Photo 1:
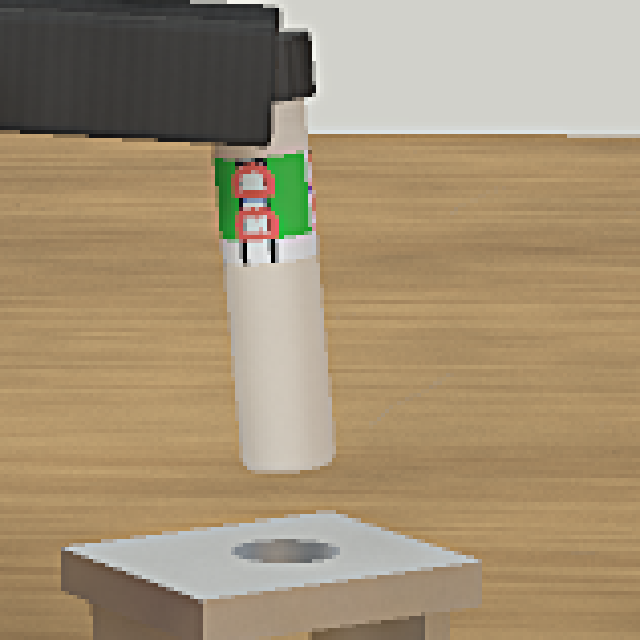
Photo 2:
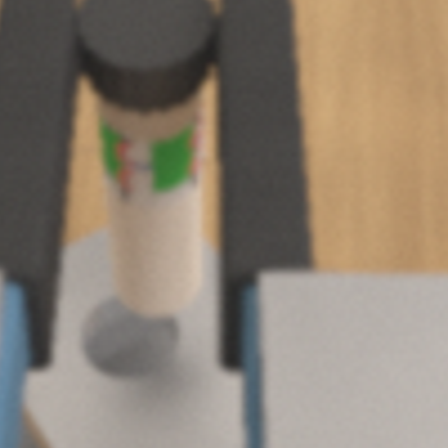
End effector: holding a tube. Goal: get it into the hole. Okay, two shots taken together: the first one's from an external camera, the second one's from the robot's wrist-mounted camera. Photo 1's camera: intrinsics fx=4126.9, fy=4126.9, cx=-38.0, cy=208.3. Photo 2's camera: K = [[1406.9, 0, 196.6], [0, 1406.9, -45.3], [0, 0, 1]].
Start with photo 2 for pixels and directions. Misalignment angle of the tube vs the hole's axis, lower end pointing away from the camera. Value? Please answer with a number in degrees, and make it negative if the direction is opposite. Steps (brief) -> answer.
Lower end at [157, 280]
30 mm back along its center line: [150, 124]
If it were straight, that would be at [152, 104]
The difference has a component of 19.2 px towards the camera
At about 7.46 px/mm, that's 19.2 / 7.46 = 2.6 mm
Its upper end leans asin(2.6 / 30) = 5° that way, so its lower end points away from the camera
So: +5

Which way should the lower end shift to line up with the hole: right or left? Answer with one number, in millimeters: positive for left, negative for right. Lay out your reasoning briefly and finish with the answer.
Lower end at [157, 280], hole at [129, 335]
Gap along the axis ≈ 10.5 mm
Pushed straight in, it lands at [158, 332]
Its miss has a component of 29.4 px right
Scale that way ≈ 8.33 px/mm
Offset = 29.4 / 8.33 = 3.5 mm
So: +3.5

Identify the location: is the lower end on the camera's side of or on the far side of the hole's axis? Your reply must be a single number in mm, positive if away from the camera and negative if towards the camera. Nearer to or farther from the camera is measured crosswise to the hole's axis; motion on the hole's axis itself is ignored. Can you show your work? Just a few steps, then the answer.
Photo 2: lower end at [157, 280], hole at [129, 335]
Photo 1: lower end at [289, 463], hole at [285, 551]
Let g be the gap along the axis, d the offset away from photo 2's camera, and s the offset to the right in photo 2
s ≈ 3.5 mm
In photo 2 it looks 5.9 mm out along the axis: 0.55 g + 0.84 d - 0.02 s = 5.9
In photo 1 it looks 9.5 mm out along the axis: 0.98 g + 0.01 d - 0.22 s = 9.5
Solving: g = 10.5 mm, d = 0.2 mm
So: +0.2

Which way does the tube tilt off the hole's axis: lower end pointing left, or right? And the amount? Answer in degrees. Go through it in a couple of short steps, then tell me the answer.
Lower end at [157, 280]
30 mm back along its center line: [150, 124]
If it were straight, that would be at [152, 104]
The difference has a component of 3.0 px left
At about 9.96 px/mm, that's 3.0 / 9.96 = 0.3 mm
Its upper end leans asin(0.3 / 30) = 1° that way, so its lower end points right
So: right, 1 deg
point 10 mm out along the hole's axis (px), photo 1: [285, 461]
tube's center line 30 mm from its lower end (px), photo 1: [264, 191]
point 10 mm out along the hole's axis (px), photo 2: [127, 286]
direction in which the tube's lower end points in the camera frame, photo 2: [0.00, 0.69, 0.73]
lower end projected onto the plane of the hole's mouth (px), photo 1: [289, 558]

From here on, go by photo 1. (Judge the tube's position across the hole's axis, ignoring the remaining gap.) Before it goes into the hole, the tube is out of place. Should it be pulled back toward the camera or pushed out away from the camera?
Pushed out
